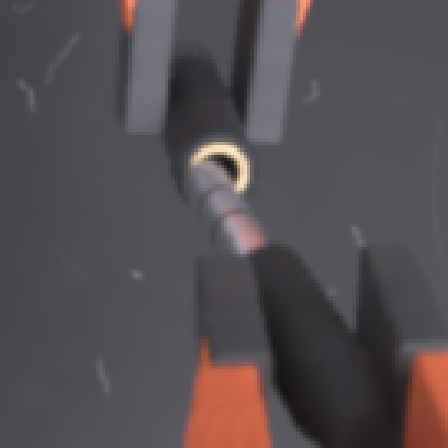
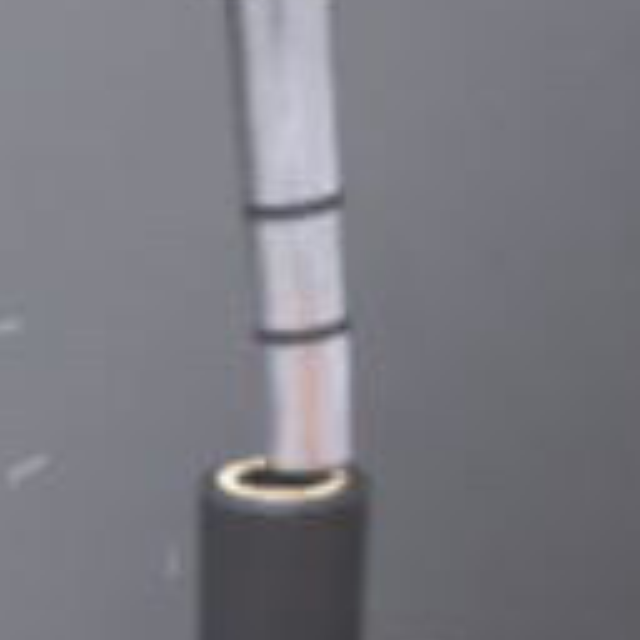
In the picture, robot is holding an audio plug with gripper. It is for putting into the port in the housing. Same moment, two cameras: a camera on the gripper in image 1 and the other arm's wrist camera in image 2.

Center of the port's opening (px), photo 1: (217, 174)
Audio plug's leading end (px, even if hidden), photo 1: (203, 180)
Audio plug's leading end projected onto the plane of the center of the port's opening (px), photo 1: (202, 178)
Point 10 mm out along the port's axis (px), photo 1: (229, 206)
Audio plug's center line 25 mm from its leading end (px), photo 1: (254, 263)
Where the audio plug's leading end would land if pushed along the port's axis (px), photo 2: (310, 473)
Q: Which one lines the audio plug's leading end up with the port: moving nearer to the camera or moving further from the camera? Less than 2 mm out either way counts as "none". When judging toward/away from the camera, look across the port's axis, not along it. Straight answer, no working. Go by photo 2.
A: none
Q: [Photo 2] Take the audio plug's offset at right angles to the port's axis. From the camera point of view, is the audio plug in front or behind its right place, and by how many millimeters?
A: Behind, 1.1 mm
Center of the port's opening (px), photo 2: (283, 478)
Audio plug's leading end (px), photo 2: (311, 467)
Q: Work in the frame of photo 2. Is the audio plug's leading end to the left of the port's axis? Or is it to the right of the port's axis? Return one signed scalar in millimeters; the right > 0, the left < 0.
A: 1.8
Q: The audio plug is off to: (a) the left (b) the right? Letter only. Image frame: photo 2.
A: b
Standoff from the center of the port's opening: 0.4 mm
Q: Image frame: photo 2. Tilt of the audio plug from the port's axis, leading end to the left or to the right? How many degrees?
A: Right, 6 degrees
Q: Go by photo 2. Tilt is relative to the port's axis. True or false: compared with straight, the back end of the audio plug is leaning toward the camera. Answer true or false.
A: true
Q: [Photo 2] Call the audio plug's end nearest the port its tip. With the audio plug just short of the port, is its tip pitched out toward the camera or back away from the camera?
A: Back away from the camera
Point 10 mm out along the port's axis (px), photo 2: (287, 323)
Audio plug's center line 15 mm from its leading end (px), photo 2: (294, 234)
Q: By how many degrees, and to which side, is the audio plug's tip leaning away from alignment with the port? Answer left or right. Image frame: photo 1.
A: 6 degrees, left
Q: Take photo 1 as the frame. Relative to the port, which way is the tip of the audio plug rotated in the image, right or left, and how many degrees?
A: Left, 6 degrees
